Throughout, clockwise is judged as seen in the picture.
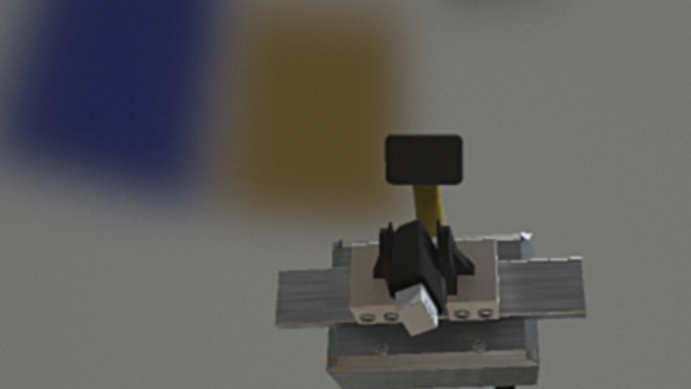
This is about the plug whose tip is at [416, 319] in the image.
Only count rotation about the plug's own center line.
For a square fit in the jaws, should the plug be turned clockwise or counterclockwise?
Clockwise
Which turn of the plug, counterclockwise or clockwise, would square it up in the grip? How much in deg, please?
19.1 degrees clockwise
